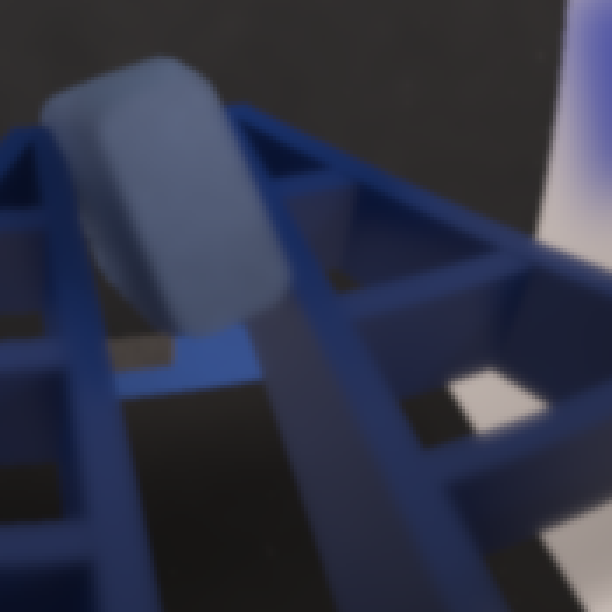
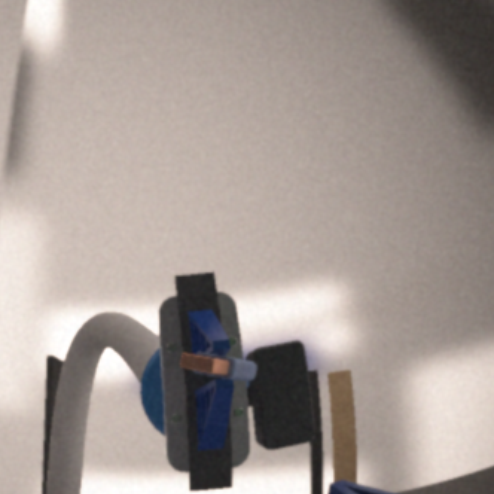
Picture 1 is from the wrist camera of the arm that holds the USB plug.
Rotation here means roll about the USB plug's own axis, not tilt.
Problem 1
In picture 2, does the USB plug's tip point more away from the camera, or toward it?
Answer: toward
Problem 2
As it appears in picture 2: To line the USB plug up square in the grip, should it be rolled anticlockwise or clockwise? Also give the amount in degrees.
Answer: anticlockwise, 18°
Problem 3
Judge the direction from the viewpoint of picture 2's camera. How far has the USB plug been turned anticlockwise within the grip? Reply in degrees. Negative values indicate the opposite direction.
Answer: -18
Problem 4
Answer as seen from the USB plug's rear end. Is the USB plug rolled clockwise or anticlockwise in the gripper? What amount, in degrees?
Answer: anticlockwise, 18°
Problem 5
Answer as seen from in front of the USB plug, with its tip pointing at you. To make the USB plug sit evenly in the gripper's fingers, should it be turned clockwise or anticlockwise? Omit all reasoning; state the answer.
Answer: anticlockwise
